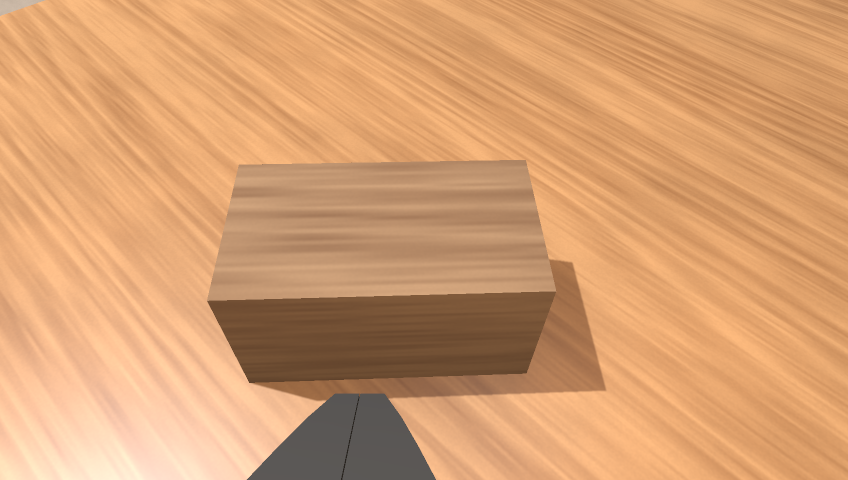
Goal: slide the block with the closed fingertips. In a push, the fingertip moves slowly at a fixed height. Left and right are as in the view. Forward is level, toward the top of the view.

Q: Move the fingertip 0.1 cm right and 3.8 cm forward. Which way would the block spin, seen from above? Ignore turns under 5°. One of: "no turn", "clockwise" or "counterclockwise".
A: no turn
